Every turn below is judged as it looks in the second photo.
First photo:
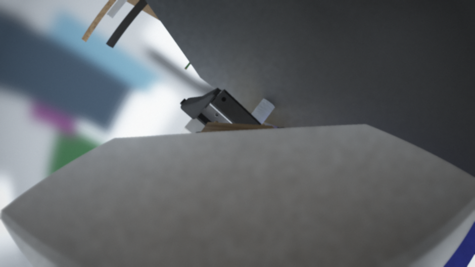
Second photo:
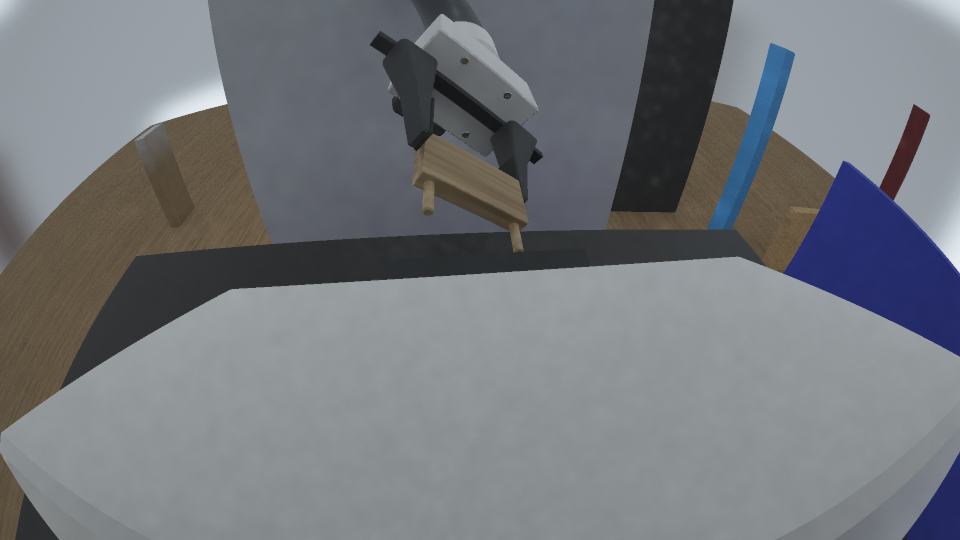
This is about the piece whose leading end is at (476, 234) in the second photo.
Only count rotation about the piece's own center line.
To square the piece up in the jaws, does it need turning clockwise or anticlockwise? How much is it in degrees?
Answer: clockwise, 7°

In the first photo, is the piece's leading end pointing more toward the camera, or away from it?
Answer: away
